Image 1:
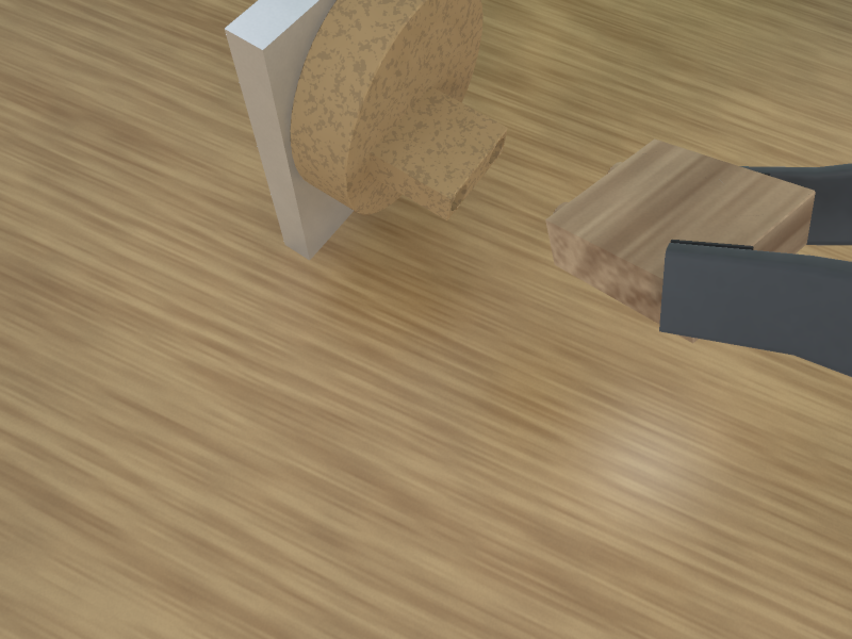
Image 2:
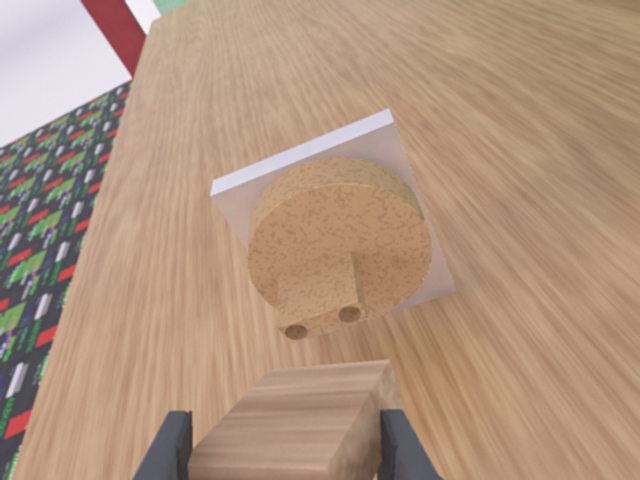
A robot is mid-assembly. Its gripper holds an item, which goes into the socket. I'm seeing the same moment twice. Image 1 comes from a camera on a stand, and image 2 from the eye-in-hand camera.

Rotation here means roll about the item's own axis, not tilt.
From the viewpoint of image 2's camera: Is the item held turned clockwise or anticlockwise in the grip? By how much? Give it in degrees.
21° anticlockwise
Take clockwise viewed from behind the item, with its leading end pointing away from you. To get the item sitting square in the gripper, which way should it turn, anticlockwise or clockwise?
clockwise
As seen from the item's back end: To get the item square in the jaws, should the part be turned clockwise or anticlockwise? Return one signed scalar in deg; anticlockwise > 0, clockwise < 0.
-21
